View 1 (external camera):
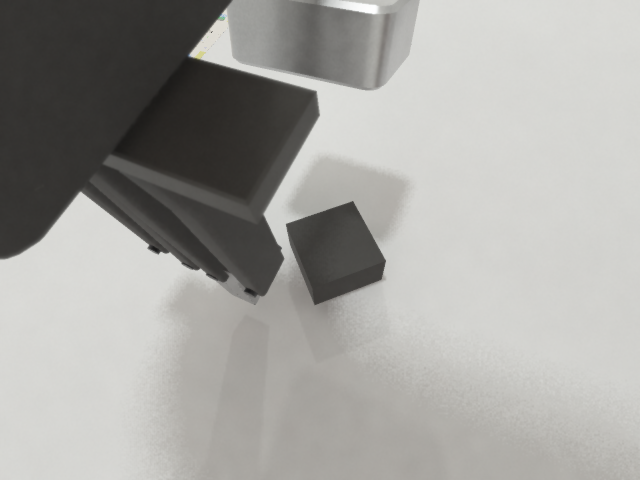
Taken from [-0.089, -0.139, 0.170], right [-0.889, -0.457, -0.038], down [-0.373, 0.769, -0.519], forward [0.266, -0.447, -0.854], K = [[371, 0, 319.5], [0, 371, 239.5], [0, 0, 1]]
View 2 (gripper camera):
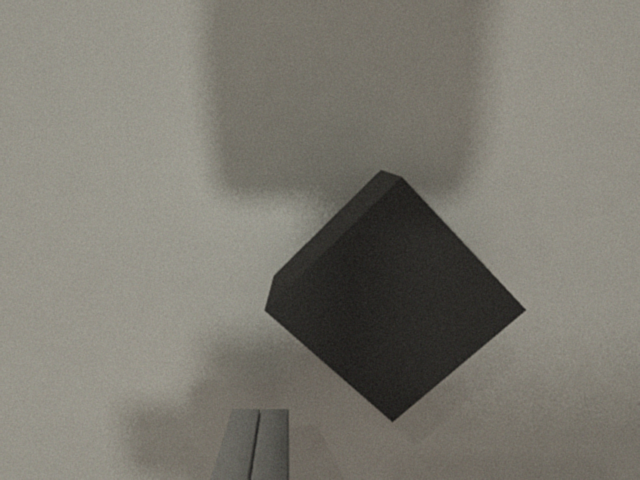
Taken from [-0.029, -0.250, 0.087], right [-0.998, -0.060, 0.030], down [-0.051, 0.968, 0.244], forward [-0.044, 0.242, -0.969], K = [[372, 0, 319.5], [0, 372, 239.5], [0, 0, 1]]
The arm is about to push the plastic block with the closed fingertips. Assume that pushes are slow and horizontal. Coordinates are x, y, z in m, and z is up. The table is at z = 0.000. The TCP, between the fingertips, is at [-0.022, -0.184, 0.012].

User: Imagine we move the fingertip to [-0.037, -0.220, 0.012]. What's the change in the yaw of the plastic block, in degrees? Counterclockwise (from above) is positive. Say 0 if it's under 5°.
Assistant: -27

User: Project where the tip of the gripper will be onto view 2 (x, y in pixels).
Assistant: [336, 289]

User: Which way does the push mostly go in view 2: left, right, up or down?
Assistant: up
